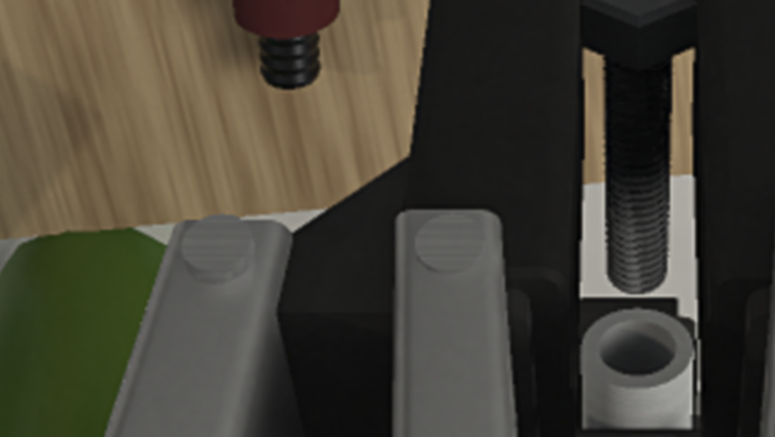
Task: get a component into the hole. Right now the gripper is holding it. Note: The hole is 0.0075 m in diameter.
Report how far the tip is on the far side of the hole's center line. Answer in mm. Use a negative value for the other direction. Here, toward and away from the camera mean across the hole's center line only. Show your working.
Tip at (637, 271), hole at (637, 347)
Gap along the axis ≈ 6.5 mm
Pushed straight in, it lands at (636, 322)
Its miss has a component of 25.2 px away from the camera
Scale that way ≈ 7.32 px/mm
Offset = 25.2 / 7.32 = 3.4 mm
So: 3.4
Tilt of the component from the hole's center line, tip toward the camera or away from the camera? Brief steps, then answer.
If it were straight, the component would be seen about 48° from end-on
It's seen about 37° from end-on
Its back end leans 48 - 37 = 11° toward the camera, so its tip points away from the camera
So: Away
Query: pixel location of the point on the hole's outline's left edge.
(598, 347)
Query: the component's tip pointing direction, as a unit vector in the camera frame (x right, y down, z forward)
[0.00, 0.74, 0.67]
